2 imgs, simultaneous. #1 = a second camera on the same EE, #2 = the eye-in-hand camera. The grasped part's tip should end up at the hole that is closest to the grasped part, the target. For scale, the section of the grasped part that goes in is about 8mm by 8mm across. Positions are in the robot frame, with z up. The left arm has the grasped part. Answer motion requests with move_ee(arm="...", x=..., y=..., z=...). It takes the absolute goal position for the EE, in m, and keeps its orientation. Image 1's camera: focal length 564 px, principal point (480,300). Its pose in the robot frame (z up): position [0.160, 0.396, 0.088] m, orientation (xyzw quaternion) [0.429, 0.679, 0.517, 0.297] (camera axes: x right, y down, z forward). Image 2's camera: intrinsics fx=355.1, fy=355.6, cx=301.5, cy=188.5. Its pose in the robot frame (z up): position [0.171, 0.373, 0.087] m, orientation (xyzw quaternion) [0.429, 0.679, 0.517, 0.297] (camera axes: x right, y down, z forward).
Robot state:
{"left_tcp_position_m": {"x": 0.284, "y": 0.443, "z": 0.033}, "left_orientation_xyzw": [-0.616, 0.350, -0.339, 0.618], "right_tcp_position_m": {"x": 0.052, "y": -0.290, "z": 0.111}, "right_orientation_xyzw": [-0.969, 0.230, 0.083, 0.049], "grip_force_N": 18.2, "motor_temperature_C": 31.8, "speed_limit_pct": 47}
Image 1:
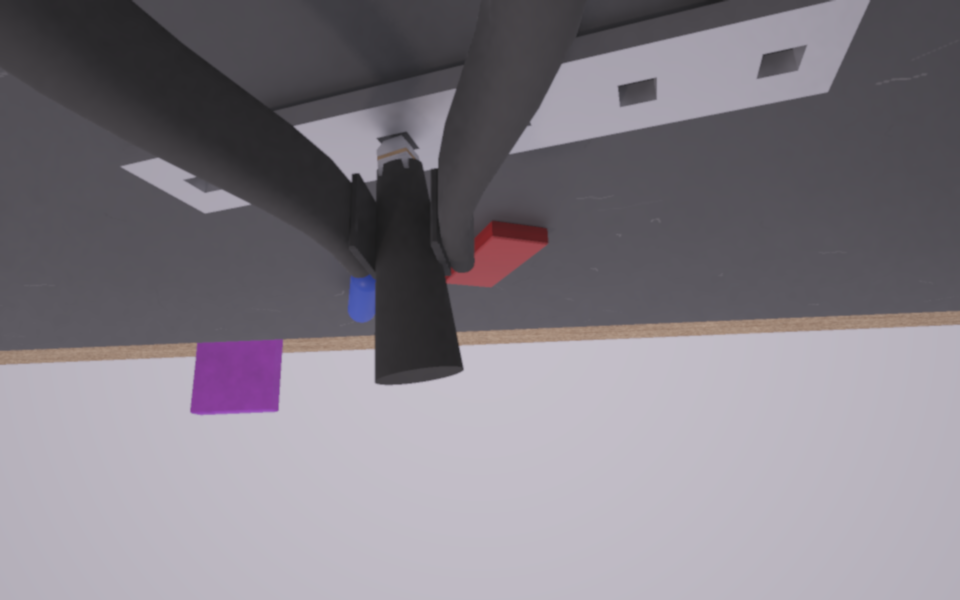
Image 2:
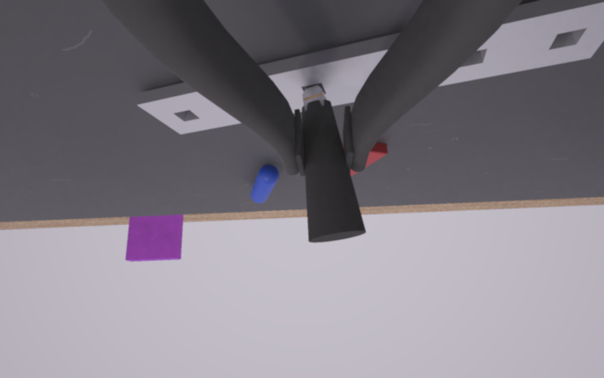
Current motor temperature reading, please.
31.8 C
